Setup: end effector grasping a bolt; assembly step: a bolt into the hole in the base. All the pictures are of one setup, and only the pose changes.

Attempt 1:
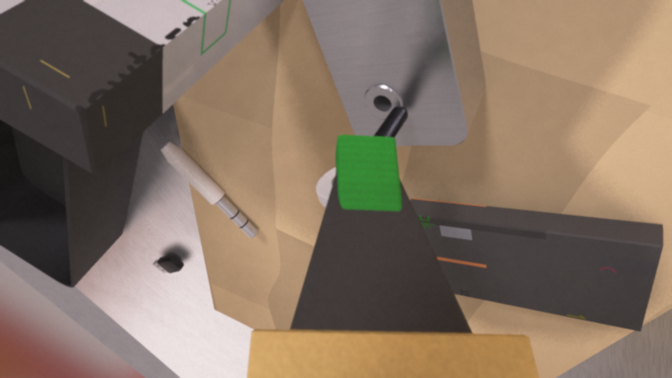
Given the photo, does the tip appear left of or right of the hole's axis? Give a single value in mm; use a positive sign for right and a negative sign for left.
5.7

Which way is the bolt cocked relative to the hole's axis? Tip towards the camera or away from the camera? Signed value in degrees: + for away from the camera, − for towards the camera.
10
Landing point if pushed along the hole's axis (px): [401, 110]
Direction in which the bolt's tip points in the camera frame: [0.39, -0.55, 0.73]

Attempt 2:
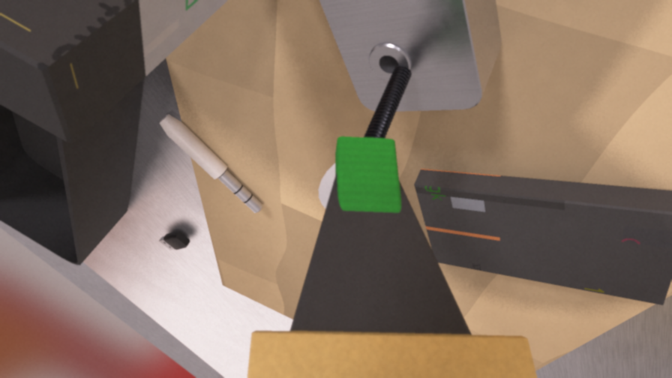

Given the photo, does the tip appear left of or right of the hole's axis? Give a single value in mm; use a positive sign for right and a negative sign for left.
4.1

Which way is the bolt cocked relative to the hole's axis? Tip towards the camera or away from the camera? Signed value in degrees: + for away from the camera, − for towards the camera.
-7

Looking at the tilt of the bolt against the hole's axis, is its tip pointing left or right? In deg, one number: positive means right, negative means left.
-5
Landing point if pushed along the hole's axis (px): [404, 69]
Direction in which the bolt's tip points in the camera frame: [0.37, -0.81, 0.45]

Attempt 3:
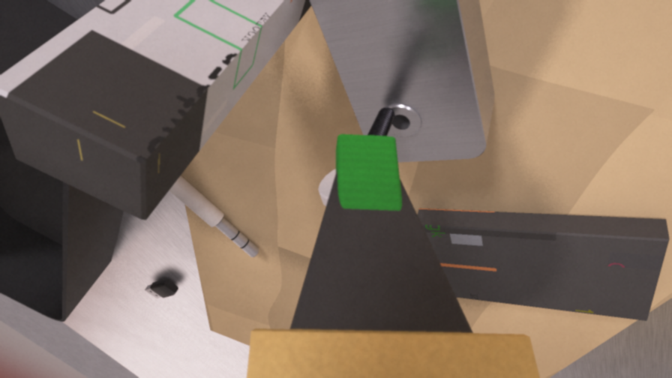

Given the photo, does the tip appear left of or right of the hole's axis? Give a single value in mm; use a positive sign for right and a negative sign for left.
-4.5

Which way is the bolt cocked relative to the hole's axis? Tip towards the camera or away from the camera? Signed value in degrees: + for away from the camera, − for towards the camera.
13

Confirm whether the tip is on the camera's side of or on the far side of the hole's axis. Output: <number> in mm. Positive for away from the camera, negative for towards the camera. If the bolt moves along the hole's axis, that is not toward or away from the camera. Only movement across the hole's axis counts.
-2.0
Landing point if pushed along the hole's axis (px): [388, 111]
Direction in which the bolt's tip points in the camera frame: [0.28, -0.55, 0.78]

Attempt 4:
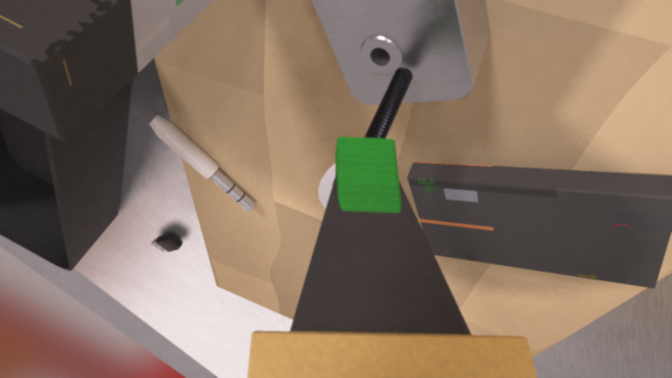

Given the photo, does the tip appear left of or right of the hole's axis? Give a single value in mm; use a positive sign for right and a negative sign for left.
7.7

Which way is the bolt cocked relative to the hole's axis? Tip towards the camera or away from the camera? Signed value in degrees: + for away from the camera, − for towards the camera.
-7
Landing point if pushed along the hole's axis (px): [406, 69]
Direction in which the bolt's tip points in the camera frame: [0.38, -0.80, 0.46]

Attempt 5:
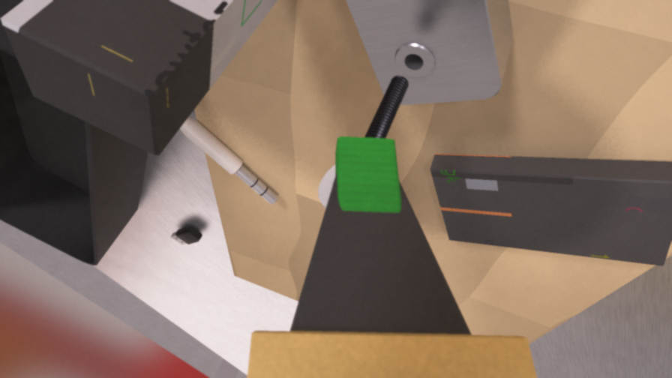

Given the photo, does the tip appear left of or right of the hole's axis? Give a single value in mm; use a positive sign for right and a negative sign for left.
-1.3

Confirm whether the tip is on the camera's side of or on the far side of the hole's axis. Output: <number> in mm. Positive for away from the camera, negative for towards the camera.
-2.3

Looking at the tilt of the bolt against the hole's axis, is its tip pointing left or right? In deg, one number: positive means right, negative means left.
1
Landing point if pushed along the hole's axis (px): [412, 54]
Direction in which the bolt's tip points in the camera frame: [0.36, -0.76, 0.54]

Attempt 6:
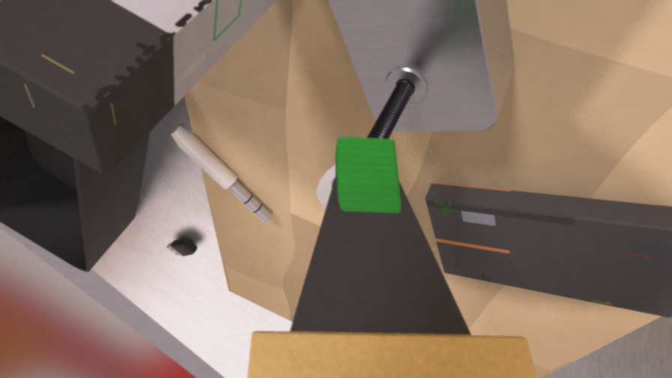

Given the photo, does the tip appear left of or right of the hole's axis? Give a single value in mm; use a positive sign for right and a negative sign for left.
0.0

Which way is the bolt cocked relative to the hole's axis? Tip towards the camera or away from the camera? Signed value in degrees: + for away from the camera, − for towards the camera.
0

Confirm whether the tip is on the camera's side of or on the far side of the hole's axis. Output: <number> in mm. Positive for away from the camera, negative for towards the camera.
0.0

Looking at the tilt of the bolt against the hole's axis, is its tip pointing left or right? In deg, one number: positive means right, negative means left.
0
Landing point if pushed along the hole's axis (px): [405, 87]
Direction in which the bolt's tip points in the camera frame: [0.41, -0.72, 0.56]

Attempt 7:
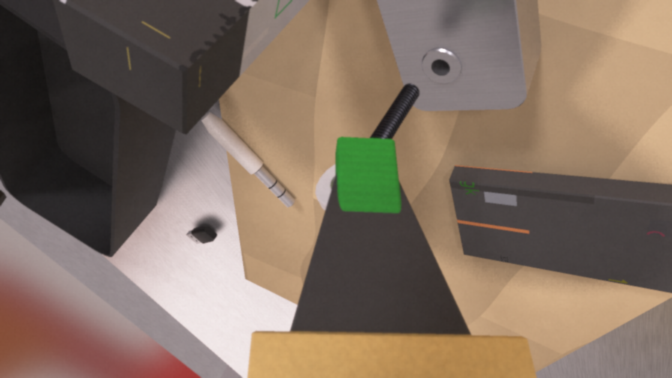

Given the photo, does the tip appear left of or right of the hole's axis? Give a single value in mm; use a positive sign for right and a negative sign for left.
-4.1

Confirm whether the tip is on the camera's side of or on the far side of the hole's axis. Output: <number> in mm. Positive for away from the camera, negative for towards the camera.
-1.3

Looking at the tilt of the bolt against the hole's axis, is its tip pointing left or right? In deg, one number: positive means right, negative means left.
3
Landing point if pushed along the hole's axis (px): [429, 57]
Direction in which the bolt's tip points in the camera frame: [0.46, -0.70, 0.55]

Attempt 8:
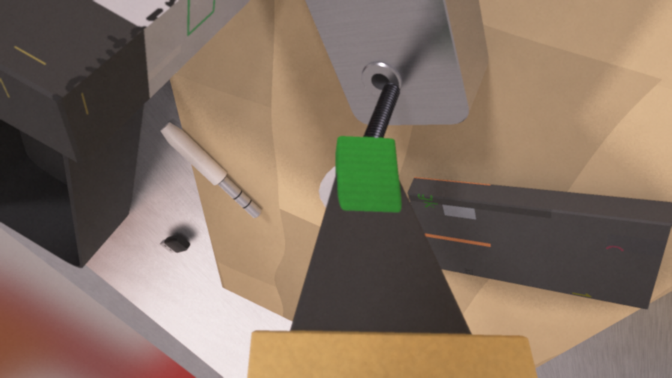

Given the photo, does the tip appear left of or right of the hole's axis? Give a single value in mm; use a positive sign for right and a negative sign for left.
3.8

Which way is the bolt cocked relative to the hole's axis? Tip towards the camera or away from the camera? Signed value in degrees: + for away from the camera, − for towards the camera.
5

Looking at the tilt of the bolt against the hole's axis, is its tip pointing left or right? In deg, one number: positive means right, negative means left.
-5
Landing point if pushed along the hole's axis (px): [393, 87]
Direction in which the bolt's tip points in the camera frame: [0.30, -0.72, 0.62]
